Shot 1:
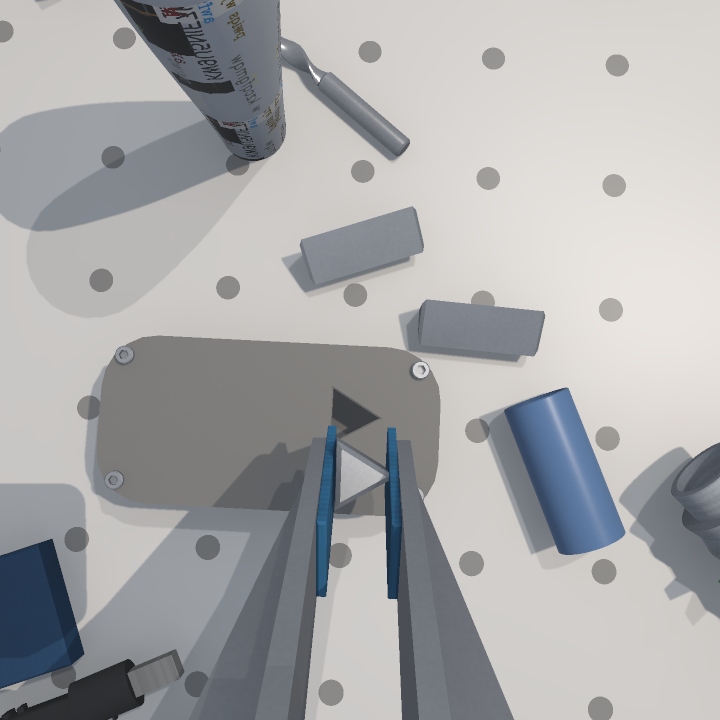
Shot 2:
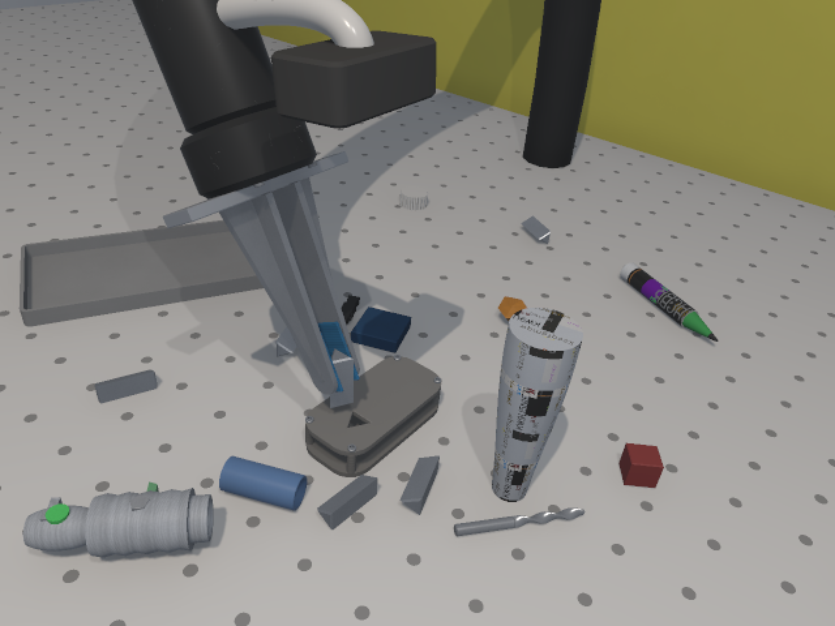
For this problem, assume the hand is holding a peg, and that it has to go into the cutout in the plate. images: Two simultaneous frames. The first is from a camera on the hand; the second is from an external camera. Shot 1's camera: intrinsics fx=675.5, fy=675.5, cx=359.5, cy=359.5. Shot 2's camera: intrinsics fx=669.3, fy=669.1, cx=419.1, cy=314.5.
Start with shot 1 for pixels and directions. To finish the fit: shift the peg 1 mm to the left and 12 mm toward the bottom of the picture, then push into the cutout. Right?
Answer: No. That move goes the wrong way. Swing the peg's rear end 2.3° to the left, pivoting on its tip. Move the peg 1 mm to the left and 12 mm toward the top of the picture. Then guide it straight in.
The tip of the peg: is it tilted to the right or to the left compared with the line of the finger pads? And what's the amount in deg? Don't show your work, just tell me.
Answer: left, 2.3°
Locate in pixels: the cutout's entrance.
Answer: (347, 416)
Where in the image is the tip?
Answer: (351, 464)
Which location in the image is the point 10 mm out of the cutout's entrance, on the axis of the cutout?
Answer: (346, 416)
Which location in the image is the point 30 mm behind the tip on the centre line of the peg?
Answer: (355, 474)
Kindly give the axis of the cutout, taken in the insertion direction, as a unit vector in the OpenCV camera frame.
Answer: [0.00, 0.09, 1.00]
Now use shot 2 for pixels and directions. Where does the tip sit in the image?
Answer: (339, 401)
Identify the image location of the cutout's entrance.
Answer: (357, 419)
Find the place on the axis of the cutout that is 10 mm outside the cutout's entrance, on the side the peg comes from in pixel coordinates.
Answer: (357, 406)
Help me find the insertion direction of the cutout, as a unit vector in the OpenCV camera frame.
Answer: [-0.08, 0.82, 0.57]
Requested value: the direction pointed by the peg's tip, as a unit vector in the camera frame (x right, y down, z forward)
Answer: [-0.06, 0.80, 0.59]
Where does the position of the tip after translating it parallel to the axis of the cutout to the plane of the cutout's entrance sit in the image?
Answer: (339, 411)
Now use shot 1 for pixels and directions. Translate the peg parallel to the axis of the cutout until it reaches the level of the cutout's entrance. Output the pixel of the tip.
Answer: (352, 463)
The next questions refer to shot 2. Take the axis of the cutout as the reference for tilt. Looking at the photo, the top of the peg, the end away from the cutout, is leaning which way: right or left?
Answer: left
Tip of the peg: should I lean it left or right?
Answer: Left.
